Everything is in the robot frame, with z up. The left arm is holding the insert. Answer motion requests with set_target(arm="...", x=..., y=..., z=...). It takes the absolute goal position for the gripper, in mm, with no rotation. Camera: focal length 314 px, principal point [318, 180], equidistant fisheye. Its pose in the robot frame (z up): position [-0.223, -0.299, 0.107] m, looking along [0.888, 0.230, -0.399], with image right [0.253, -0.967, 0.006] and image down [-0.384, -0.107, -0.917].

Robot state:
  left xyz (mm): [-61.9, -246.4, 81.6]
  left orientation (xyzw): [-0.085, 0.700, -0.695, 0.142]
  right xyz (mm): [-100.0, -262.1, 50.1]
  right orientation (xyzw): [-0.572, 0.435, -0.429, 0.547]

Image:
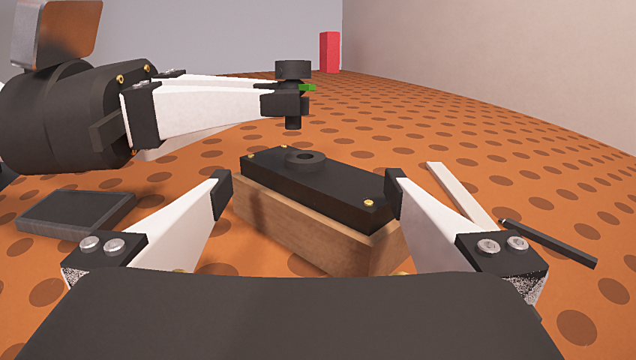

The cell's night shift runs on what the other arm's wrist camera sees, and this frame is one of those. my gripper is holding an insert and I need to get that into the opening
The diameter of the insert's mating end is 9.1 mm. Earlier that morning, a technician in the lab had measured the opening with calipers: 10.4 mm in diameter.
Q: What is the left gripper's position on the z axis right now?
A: 81.6

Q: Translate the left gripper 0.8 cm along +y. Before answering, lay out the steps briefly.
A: Now at [-61.9, -246.4, 81.6]
Move by [0.0, 8.0, 0.0]
x: -61.9 + 0.0 = -61.9
y: -246.4 + 8.0 = -238.4
z: 81.6 + 0.0 = 81.6
So: set_target(arm="left", x=-61.9, y=-238.4, z=81.6)
